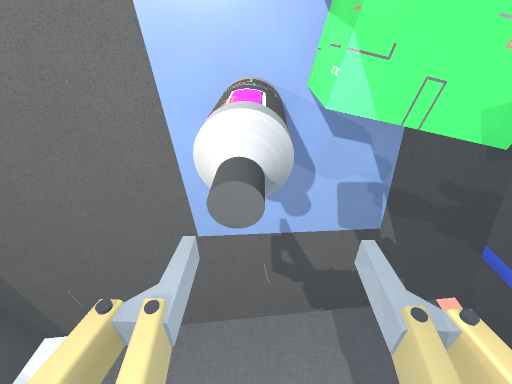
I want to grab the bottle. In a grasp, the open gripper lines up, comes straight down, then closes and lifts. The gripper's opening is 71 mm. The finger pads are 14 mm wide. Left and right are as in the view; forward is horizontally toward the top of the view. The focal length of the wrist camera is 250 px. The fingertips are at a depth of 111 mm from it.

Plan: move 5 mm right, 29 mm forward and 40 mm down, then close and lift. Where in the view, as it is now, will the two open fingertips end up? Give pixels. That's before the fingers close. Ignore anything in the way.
(217, 151) and (354, 153)

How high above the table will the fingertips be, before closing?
149 mm

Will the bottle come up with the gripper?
No.

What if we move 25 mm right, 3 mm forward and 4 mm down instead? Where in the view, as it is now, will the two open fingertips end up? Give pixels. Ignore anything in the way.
(253, 237) and (412, 241)

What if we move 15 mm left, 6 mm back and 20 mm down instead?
(178, 228) and (314, 231)
